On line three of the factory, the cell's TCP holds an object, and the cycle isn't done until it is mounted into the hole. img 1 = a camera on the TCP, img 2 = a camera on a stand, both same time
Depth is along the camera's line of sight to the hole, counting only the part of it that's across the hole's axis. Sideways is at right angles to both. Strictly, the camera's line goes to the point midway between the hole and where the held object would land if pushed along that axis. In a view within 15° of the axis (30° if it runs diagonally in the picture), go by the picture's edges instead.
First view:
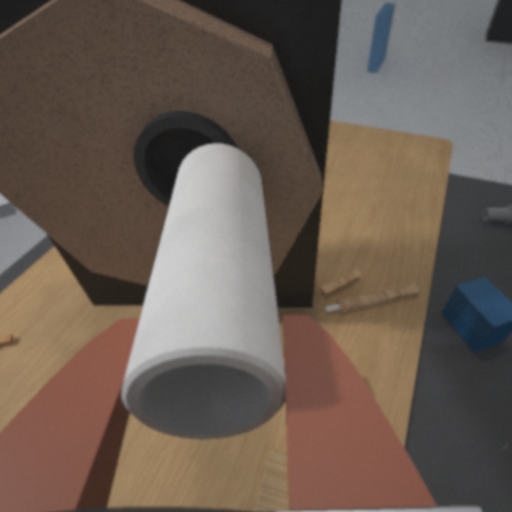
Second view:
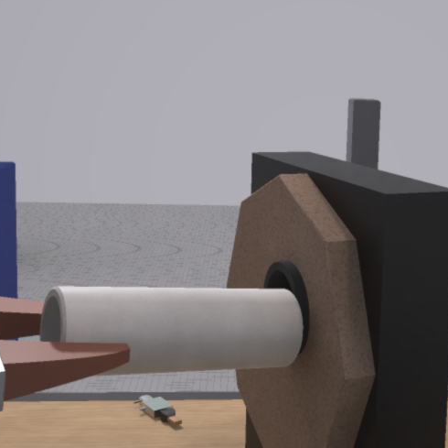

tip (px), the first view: (220, 186)
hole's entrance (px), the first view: (188, 171)
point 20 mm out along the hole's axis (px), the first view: (180, 195)
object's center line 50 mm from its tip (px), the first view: (216, 245)
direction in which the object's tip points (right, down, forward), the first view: [-0.09, -0.68, 0.73]
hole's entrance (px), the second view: (280, 309)
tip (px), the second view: (282, 327)
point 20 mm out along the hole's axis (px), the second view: (245, 312)
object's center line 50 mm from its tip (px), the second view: (193, 329)
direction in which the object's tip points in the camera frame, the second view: [0.83, 0.09, 0.54]
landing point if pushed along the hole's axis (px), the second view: (290, 326)
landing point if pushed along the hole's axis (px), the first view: (221, 180)

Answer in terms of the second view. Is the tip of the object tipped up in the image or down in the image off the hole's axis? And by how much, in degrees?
down, 5 degrees

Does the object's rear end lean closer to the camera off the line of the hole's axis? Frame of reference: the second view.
yes

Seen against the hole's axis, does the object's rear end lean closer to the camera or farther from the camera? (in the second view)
closer

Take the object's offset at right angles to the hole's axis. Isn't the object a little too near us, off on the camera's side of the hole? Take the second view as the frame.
Yes

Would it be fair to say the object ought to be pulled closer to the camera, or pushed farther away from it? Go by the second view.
pushed

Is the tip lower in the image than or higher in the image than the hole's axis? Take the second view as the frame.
lower
